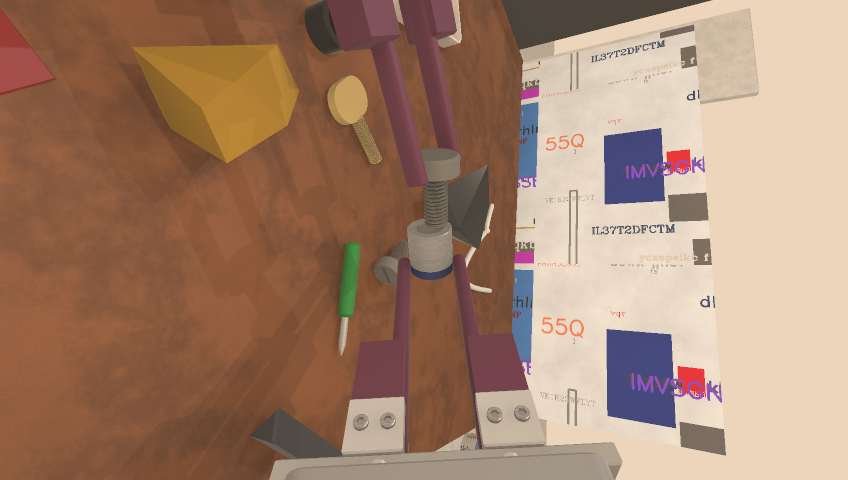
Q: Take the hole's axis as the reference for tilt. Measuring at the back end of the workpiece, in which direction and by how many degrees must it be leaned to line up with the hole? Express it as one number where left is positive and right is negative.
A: +2°
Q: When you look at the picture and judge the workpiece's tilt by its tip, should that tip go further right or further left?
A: The tip should go further right.
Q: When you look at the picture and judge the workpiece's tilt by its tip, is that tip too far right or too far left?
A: The tip is too far left.
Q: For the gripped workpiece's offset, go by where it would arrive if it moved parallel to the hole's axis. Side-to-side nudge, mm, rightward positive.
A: -3.5 mm
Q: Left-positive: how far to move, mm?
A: 3.5 mm
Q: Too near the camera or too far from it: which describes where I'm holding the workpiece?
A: Too far from it.
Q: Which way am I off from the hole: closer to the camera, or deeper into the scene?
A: Deeper into the scene.
